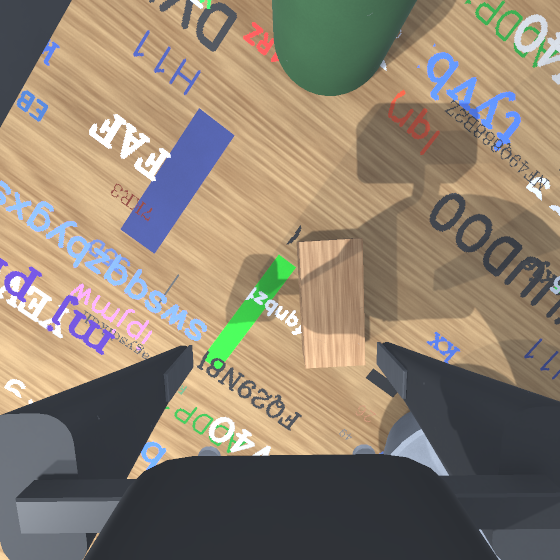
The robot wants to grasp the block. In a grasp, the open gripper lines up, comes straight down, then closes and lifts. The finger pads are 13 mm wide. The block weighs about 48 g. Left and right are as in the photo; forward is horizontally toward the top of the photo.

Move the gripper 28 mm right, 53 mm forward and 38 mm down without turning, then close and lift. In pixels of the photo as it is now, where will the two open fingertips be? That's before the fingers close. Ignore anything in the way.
[250, 252] and [404, 249]

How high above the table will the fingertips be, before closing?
9 mm

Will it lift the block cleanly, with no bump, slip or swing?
Yes.

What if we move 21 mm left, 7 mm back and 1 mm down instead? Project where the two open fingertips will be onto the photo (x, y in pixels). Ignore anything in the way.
[155, 366] and [335, 363]

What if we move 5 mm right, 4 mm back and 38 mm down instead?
[218, 338] and [365, 336]

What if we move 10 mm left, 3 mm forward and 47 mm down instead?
[199, 324] and [340, 321]

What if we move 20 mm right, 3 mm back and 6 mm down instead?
[232, 357] and [409, 355]
